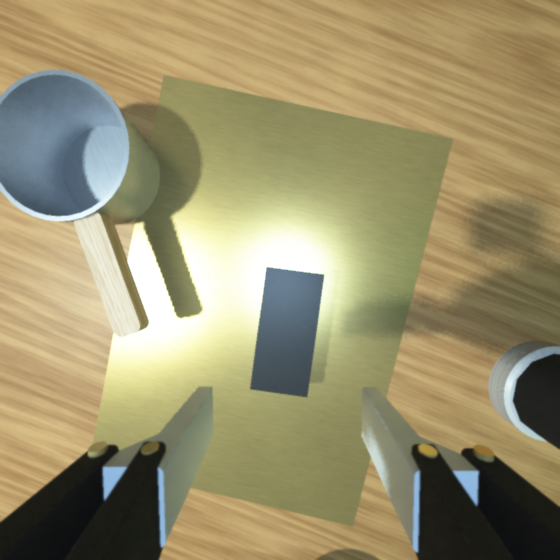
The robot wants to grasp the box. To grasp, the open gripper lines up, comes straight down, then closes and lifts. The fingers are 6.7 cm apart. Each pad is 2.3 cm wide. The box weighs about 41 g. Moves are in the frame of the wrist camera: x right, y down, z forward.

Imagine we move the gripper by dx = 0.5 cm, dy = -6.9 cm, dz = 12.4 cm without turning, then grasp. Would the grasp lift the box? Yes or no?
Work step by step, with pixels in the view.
Open fingertips: [253, 269] and [325, 269]
Their height above the table: 1.4 cm
Way in: clear.
The fingers overlap it by 1.5 cm from their tips.
Width at the pads: 5.2 cm
Once gripped, the pads press on it head-on.
Weight: about 41 g
Center of mass: [286, 328], 5.2 cm horizontally from the middle of where it's gripped
The pads can hold that.
Answer: Yes
